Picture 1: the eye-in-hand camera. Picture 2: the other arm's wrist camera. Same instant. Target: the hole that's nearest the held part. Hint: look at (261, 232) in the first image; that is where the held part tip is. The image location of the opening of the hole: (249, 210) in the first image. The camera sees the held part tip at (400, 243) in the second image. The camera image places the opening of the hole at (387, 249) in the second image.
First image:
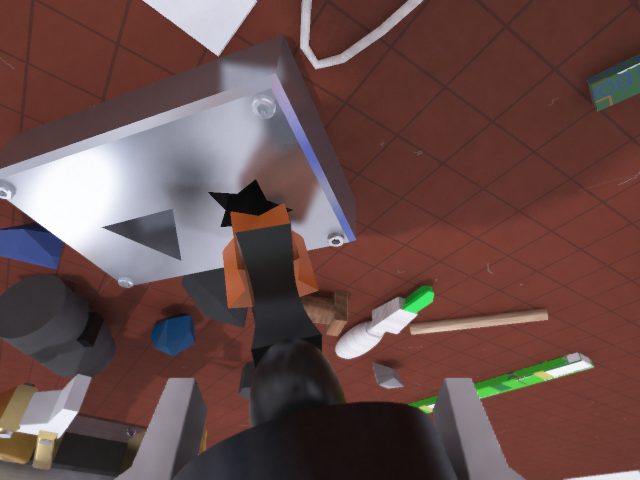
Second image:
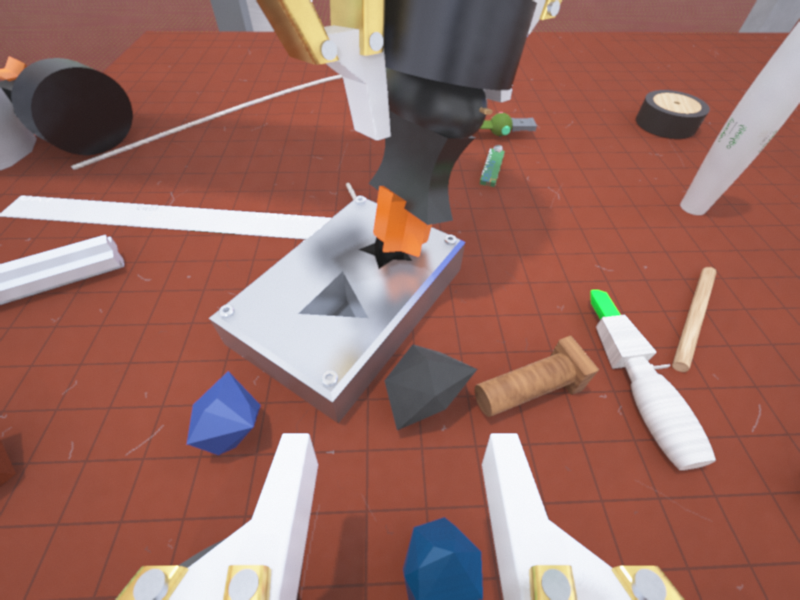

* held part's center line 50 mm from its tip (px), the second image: (422, 127)
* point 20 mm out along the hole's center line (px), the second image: (387, 214)
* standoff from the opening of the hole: 5.2 mm
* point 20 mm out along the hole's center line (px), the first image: (239, 262)
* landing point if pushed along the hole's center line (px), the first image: (263, 220)
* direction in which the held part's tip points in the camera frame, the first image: [-0.23, -0.69, 0.69]
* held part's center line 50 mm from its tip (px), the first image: (291, 380)
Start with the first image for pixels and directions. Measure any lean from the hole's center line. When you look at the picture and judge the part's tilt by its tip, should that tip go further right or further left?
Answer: The tip should go further right.
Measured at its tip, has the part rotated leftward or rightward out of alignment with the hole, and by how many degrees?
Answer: Leftward, 13.6°
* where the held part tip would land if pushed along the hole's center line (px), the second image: (400, 251)
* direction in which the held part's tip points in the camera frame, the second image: [-0.17, 0.79, 0.58]
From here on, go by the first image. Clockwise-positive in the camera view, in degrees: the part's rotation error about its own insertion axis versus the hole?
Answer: 20.7°
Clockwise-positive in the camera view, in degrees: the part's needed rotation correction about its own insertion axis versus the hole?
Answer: -20.7°
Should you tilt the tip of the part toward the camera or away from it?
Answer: toward
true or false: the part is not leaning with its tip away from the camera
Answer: false
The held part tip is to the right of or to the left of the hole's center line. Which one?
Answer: right
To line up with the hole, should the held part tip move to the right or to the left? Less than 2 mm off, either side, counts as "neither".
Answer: left
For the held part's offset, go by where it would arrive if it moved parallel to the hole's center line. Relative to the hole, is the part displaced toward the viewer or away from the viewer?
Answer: Away from the viewer
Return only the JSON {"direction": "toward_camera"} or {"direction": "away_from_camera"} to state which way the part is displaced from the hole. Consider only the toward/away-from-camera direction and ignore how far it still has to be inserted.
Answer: {"direction": "away_from_camera"}
